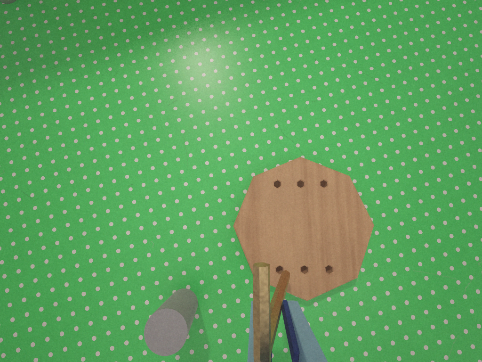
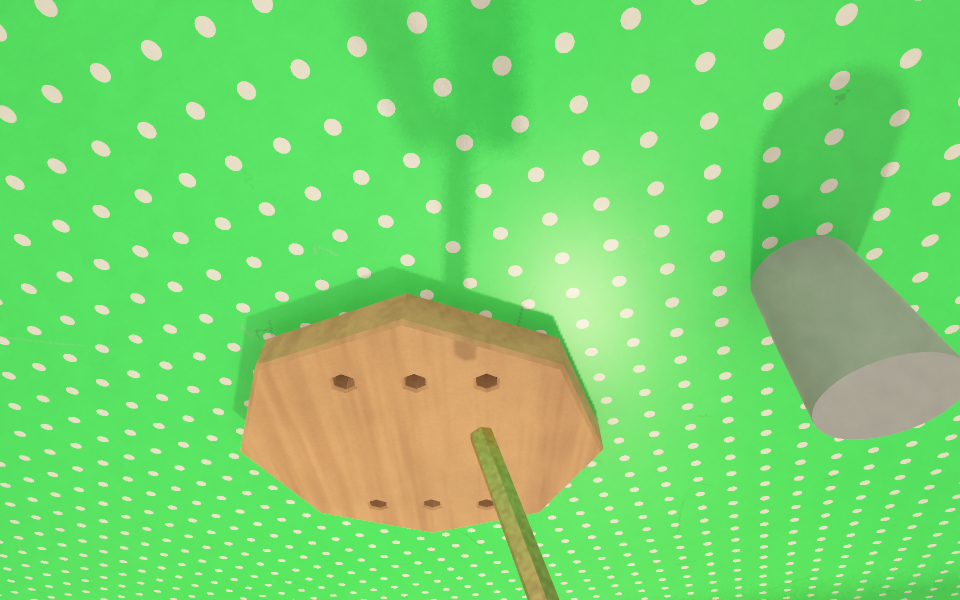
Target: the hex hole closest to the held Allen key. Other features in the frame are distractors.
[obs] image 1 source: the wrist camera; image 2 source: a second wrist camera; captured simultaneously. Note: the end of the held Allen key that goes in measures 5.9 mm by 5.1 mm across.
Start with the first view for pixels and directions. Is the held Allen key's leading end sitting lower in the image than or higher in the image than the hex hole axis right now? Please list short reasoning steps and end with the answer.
Leading end at [286, 274], hex hole at [280, 270]
Gap along the axis ≈ 14.0 mm
Pushed straight in, it lands at [282, 268]
Its miss has a component of 2.0 px up in the image
Scale that way ≈ 1.41 px/mm
Offset = 2.0 / 1.41 = 1.4 mm
Answer: higher
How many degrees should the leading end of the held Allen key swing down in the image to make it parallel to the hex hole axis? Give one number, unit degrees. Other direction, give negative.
+1
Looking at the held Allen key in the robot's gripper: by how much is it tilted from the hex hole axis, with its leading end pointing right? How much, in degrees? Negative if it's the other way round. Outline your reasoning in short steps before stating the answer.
Leading end at [286, 274]
50 mm back along its center line: [274, 310]
If it were straight, that would be at [310, 311]
The difference has a component of 34.9 px left
At about 2.29 px/mm, that's 34.9 / 2.29 = 15.2 mm
Its back end leans asin(15.2 / 50) = 18° that way, so its leading end points right
Answer: +18
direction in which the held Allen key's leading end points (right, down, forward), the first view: [0.30, 0.11, 0.95]
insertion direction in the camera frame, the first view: [0.00, 0.13, 0.99]
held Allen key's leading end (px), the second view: [480, 433]
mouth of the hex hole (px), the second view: [486, 383]
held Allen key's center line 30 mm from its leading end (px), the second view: [526, 554]
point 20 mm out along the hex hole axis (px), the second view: [487, 452]
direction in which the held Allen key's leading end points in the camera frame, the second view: [-0.30, -0.63, 0.72]
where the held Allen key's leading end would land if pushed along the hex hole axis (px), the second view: [480, 386]
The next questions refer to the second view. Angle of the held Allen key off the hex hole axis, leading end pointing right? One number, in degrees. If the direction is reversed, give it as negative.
-18
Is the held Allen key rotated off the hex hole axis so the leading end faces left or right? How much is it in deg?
left, 18°
